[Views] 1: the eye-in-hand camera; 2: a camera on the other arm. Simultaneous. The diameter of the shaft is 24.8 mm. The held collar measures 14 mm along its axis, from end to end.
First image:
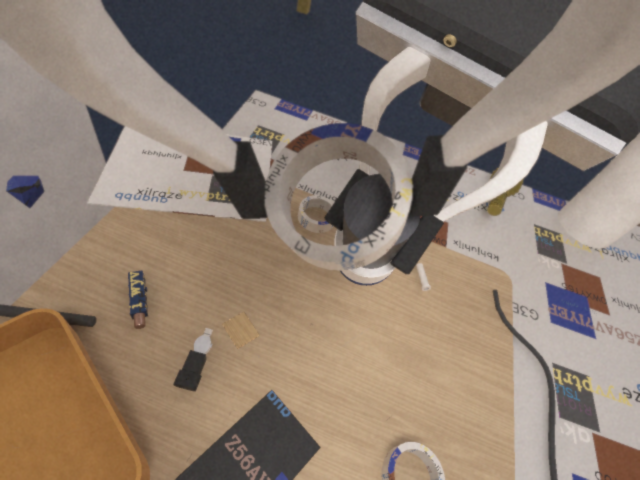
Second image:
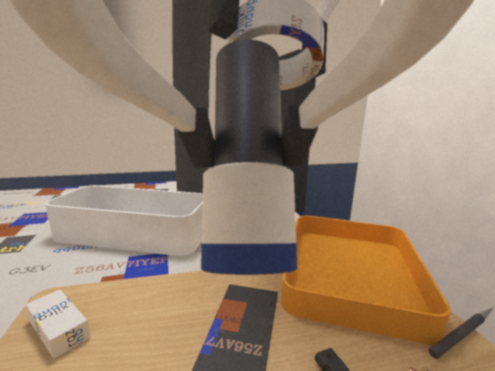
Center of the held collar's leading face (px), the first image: (340, 205)
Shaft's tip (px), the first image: (382, 209)
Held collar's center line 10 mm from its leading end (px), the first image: (337, 194)
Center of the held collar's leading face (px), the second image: (273, 63)
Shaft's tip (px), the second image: (247, 61)
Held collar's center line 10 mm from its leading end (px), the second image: (274, 43)
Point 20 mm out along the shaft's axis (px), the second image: (247, 17)
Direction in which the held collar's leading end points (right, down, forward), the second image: [-0.08, 0.97, -0.23]
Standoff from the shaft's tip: 4 mm
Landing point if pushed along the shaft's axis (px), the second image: (273, 72)
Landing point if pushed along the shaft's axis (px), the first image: (340, 210)
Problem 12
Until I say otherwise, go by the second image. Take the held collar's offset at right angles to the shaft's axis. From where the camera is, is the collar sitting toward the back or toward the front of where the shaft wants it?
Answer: back
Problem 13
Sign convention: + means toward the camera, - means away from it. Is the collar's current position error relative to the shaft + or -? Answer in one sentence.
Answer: The error is -.
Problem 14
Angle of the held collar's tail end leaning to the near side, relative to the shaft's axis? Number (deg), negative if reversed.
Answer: -3
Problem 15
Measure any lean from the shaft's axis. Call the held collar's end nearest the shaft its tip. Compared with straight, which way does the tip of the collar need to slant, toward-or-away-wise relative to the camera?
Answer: Away from the camera
